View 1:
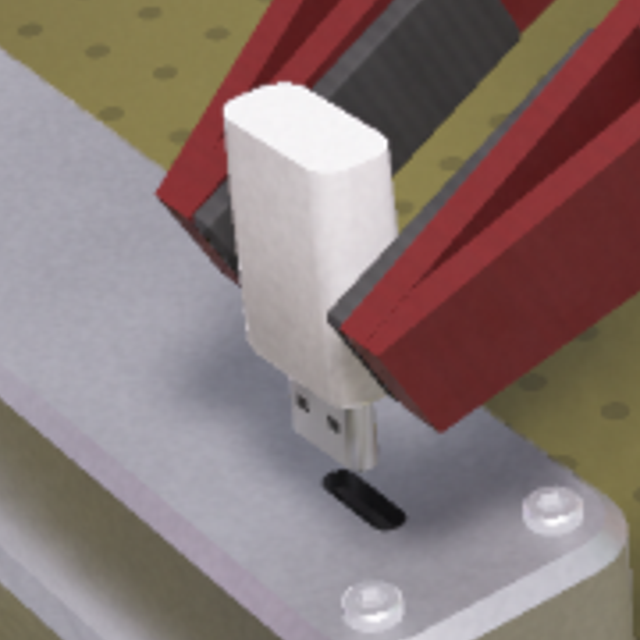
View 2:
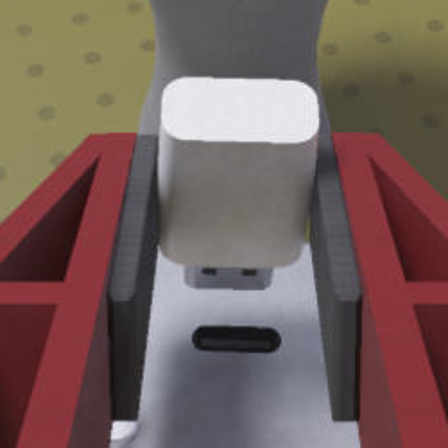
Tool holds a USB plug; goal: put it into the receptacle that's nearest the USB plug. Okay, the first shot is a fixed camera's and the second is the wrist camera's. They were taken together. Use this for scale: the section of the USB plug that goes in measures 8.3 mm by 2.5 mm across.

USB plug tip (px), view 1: [336, 446]
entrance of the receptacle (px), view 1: [363, 500]
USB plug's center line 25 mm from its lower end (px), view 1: [305, 130]
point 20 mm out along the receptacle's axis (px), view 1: [335, 269]
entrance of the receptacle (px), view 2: [236, 339]
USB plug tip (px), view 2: [228, 279]
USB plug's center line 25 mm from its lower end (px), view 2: [240, 111]
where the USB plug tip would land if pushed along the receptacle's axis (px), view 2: [227, 317]
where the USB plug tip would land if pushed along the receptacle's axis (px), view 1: [345, 519]
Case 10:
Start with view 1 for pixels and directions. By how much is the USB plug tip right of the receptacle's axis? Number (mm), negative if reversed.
-1
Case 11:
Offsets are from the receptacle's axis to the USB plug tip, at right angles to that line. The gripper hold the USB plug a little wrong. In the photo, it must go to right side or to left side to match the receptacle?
Right side
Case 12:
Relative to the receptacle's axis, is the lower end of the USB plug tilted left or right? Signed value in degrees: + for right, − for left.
-1
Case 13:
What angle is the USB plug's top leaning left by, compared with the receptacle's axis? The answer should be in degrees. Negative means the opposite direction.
-1
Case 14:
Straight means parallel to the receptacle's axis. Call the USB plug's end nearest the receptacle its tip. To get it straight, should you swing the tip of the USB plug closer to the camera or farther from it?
farther
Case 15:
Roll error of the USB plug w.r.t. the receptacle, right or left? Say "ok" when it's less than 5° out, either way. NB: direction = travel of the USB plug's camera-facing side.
ok
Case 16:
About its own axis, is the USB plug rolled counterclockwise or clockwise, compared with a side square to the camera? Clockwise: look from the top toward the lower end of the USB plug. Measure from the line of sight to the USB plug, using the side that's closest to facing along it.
counterclockwise
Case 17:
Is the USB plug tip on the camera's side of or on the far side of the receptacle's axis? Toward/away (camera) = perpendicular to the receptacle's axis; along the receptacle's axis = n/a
camera's side
